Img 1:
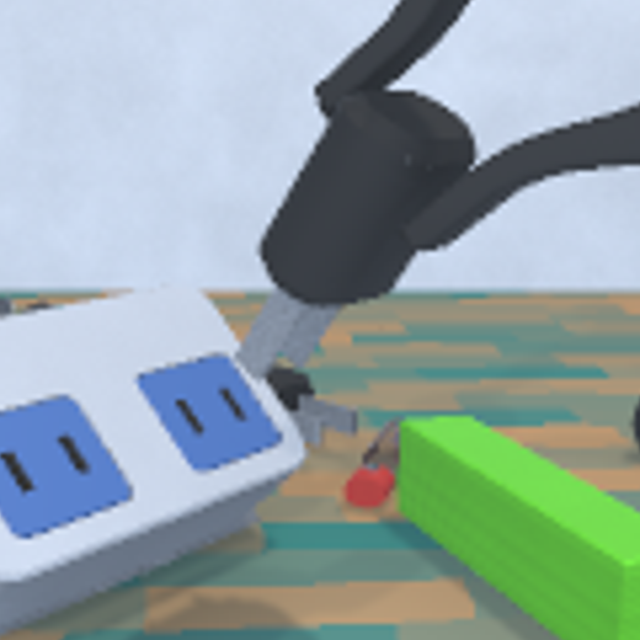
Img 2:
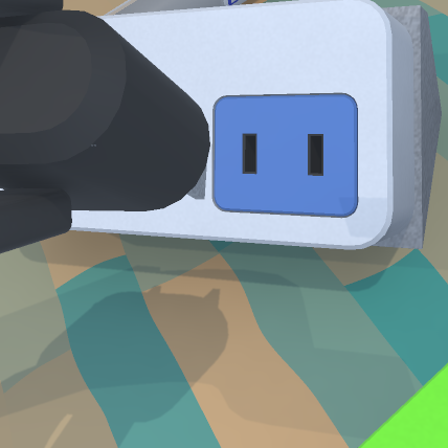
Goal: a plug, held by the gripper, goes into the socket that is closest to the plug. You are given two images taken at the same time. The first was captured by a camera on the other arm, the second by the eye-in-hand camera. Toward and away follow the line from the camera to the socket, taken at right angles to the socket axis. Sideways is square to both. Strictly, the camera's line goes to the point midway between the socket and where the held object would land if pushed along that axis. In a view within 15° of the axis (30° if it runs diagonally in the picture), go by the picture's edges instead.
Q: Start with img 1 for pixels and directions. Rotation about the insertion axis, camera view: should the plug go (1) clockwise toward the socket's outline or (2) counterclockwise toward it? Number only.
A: 1

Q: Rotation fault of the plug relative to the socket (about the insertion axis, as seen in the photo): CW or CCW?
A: CCW

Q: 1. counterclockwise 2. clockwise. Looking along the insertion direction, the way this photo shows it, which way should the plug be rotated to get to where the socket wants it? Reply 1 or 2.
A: 2

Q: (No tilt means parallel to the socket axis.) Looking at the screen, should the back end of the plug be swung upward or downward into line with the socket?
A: downward

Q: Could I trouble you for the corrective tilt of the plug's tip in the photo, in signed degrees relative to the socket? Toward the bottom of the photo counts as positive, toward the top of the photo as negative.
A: -13°

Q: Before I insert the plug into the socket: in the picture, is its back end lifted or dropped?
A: Lifted

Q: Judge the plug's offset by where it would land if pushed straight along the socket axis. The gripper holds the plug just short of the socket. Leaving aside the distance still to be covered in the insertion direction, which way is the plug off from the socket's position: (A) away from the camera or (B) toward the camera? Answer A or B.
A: B

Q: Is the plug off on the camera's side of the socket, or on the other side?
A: the camera's side

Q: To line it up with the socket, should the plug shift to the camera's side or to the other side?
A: the other side

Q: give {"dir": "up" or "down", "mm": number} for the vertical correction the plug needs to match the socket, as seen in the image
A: {"dir": "up", "mm": 1.1}
